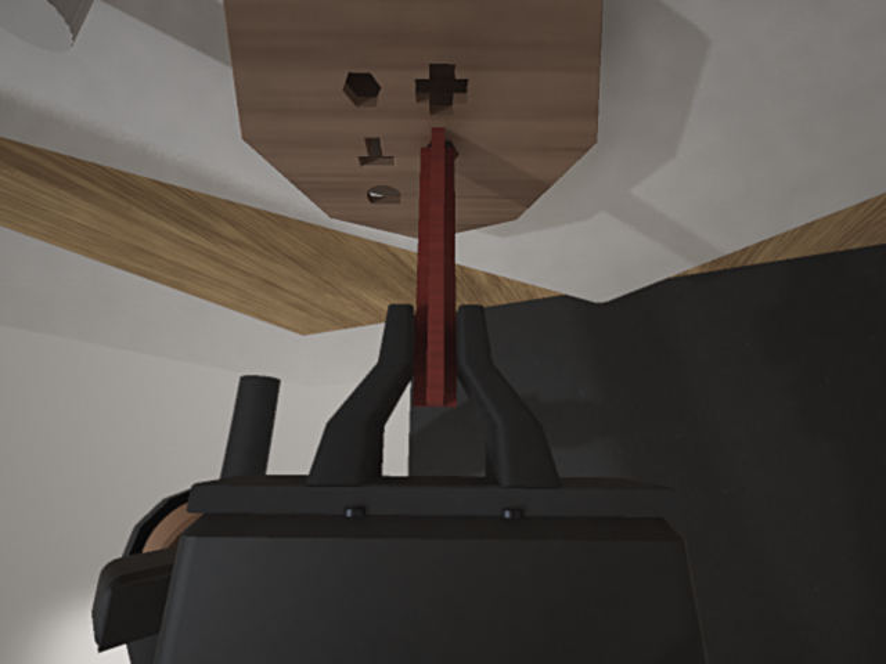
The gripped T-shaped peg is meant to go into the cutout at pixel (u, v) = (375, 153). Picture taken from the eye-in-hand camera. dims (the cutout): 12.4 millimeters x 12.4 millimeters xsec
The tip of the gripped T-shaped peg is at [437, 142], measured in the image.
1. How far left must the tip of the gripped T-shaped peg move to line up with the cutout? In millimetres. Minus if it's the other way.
21.5
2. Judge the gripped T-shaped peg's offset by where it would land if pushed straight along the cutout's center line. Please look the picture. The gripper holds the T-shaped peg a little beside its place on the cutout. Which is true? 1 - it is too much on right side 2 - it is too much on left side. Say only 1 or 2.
1
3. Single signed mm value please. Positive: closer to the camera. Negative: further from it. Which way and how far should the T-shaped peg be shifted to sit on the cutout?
-7.9
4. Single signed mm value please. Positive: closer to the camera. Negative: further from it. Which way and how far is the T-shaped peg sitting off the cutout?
7.9
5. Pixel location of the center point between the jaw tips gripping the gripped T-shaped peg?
[435, 316]
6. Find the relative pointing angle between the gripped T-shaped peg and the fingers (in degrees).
0
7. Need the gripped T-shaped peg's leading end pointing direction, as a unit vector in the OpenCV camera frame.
[0.01, -0.95, 0.31]
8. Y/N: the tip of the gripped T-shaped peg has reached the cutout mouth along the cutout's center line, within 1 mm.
yes
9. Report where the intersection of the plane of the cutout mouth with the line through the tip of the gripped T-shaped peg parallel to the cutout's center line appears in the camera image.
[437, 141]
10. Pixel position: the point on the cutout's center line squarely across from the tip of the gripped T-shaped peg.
[375, 154]
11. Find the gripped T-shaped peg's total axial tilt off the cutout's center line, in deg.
0
